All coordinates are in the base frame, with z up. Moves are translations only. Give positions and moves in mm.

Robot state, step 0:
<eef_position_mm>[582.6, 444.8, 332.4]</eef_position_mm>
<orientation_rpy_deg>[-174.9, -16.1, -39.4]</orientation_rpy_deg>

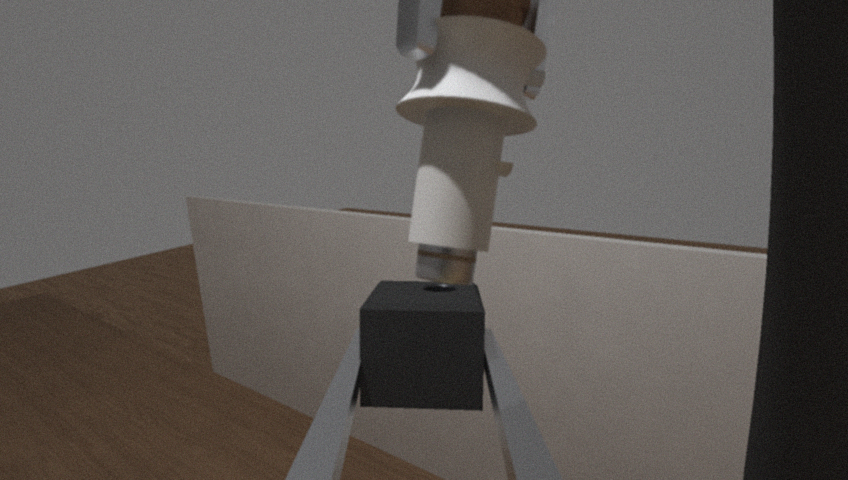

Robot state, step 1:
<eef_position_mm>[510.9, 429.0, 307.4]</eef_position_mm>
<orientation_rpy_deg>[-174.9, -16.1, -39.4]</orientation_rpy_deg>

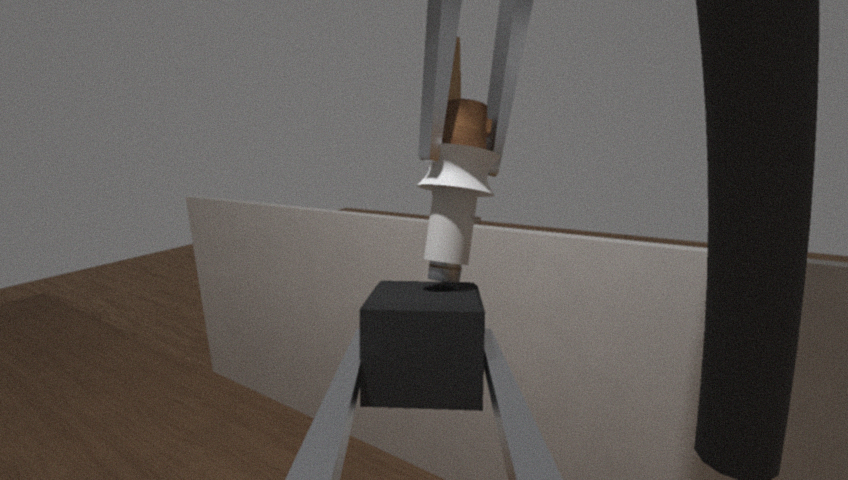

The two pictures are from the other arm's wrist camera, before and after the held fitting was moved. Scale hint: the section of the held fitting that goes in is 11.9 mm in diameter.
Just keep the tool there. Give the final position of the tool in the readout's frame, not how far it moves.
[510.9, 429.0, 307.4]
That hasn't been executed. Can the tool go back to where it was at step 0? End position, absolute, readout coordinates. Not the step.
[582.6, 444.8, 332.4]
